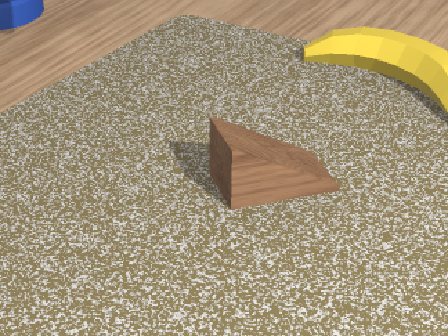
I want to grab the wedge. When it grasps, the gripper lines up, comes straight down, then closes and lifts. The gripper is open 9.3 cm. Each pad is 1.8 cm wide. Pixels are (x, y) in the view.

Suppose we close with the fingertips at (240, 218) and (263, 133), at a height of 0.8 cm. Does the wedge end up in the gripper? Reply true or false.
true
